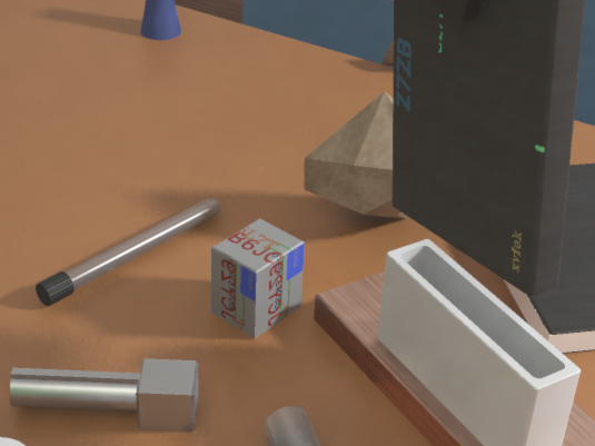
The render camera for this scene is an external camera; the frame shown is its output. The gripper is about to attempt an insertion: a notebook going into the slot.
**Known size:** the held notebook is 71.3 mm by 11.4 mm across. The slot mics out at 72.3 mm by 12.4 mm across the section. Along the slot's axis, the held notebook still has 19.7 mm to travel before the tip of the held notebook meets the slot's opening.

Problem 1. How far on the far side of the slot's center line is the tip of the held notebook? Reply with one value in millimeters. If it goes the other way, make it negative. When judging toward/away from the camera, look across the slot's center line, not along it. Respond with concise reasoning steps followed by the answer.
Tip at (469, 244), slot at (477, 307)
Gap along the axis ≈ 19.7 mm
Pushed straight in, it lands at (461, 292)
Its miss has a component of 12.2 px further from the camera
Scale that way ≈ 1.86 px/mm
Offset = 12.2 / 1.86 = 6.6 mm
=> 6.6
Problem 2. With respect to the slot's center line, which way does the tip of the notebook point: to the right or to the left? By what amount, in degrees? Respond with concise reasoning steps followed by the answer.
Tip at (469, 244)
50 mm back along its center line: (476, 98)
If it were straight, that would be at (491, 106)
The difference has a component of 16.5 px to the left
At about 3.43 px/mm, that's 16.5 / 3.43 = 4.8 mm
Its top leans asin(4.8 / 50) = 6° that way, so its tip points to the right
=> 6° right
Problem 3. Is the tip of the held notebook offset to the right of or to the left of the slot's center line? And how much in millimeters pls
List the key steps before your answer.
Tip at (469, 244), slot at (477, 307)
Gap along the axis ≈ 19.7 mm
Pushed straight in, it lands at (461, 292)
Its miss has a component of 18.2 px to the left
Scale that way ≈ 3.11 px/mm
Offset = 18.2 / 3.11 = 5.9 mm
=> 5.9 mm left
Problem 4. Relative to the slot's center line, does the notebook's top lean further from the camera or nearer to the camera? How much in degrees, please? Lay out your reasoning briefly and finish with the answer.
If it were straight, the notebook would be seen about 55° from end-on
It's seen about 60° from end-on
Its top leans 60 - 55 = 5° further from the camera, so its tip points nearer to the camera
=> 5° further
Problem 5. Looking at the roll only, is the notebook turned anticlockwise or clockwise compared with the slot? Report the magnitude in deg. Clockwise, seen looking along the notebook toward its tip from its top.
0°
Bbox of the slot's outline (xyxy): [397, 244, 568, 380]
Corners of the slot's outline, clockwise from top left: (397, 254), (426, 244), (568, 367), (536, 380)
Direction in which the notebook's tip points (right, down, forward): [0.06, 0.86, 0.50]
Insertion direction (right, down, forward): [-0.02, 0.80, 0.59]
